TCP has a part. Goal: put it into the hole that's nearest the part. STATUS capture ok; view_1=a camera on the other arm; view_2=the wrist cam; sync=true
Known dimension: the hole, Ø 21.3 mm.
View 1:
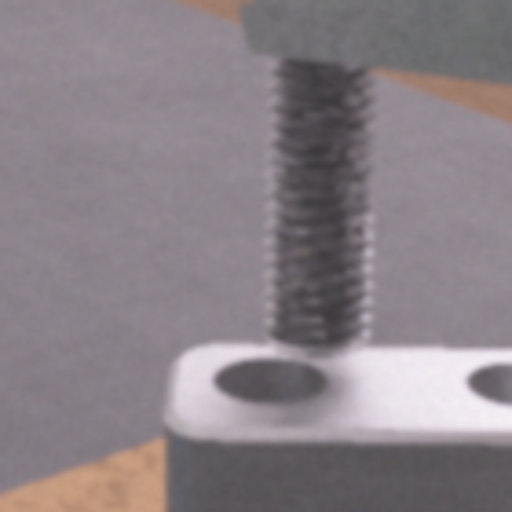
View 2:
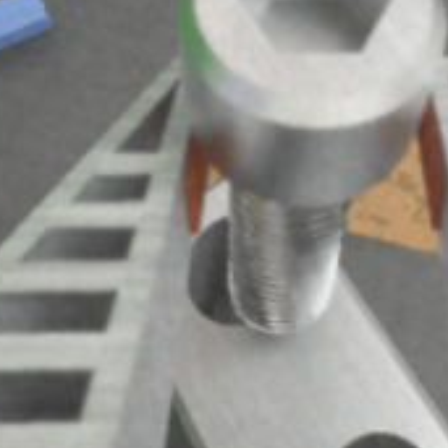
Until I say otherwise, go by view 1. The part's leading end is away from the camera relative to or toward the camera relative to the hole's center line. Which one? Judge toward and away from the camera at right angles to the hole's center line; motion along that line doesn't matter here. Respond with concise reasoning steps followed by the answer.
View 1: tip at (317, 343), hole at (270, 380)
View 2: tip at (280, 281), hole at (238, 267)
Let g be the gap along the axis, d the offset away from view 1's camera, and s the offset to the right in view 1
s ≈ 8.5 mm
In view 1 it looks 7.0 mm out along the axis: 0.91 g + 0.42 d - 0.01 s = 7.0
In view 2 it looks 6.9 mm across the axis (right is positive): 0.96 d + 0.28 s = 6.9
Solving: g = 5.6 mm, d = 4.7 mm
Answer: away
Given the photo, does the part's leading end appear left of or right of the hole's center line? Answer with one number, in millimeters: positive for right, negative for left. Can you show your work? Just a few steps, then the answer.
Tip at (317, 343), hole at (270, 380)
Gap along the axis ≈ 5.6 mm
Pushed straight in, it lands at (316, 370)
Its miss has a component of 45.8 px right
Scale that way ≈ 5.4 px/mm
Offset = 45.8 / 5.4 = 8.5 mm
Answer: 8.5
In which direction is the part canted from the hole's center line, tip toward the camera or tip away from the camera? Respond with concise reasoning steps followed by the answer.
If it were straight, the part would be seen about 67° from end-on
It's seen about 73° from end-on
Its top leans 73 - 67 = 6° away from the camera, so its tip points toward the camera
Answer: toward
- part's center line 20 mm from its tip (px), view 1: (319, 239)
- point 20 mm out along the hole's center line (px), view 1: (272, 279)
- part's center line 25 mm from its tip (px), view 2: (287, 224)
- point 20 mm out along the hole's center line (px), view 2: (230, 231)
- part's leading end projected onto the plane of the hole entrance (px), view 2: (280, 290)
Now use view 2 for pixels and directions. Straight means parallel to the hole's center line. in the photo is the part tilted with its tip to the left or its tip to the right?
left
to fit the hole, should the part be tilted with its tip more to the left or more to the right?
right
